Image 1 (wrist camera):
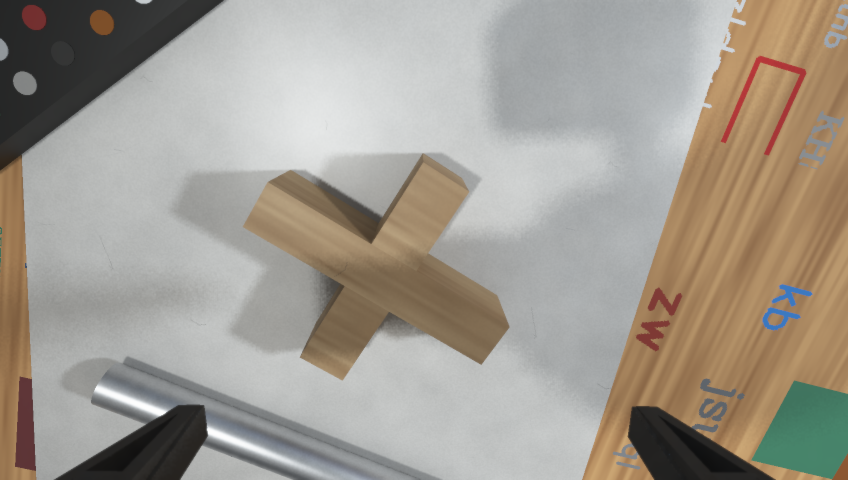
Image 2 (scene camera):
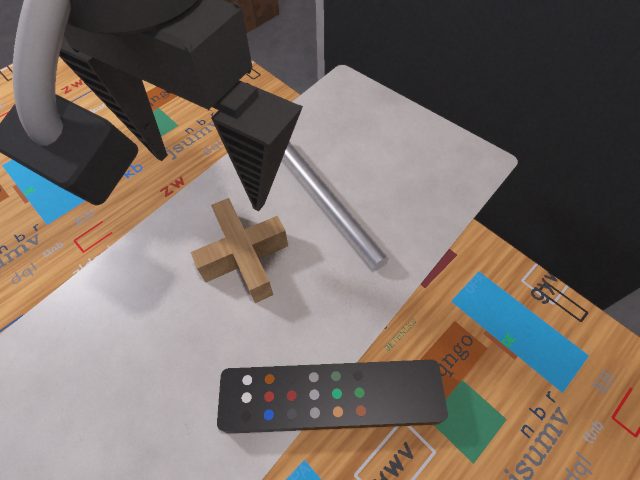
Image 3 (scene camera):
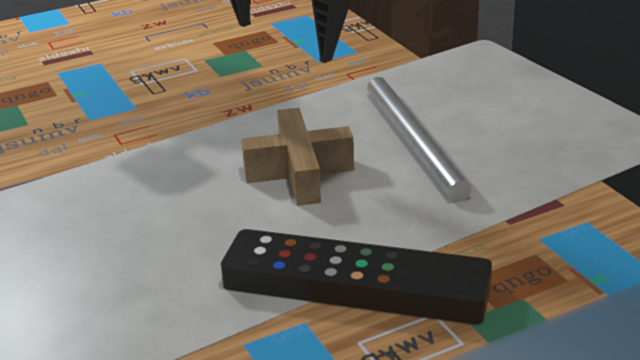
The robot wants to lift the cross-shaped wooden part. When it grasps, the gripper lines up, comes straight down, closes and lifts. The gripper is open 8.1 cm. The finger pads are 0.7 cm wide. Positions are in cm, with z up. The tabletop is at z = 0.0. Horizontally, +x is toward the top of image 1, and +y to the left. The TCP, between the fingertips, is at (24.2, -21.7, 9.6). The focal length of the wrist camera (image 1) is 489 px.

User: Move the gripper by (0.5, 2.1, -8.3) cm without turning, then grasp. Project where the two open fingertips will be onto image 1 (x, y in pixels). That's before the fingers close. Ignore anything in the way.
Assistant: (244, 259) and (474, 260)

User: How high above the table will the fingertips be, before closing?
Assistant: 1.3 cm

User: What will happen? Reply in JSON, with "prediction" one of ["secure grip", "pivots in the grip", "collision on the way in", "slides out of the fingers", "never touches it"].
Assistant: {"prediction": "secure grip"}
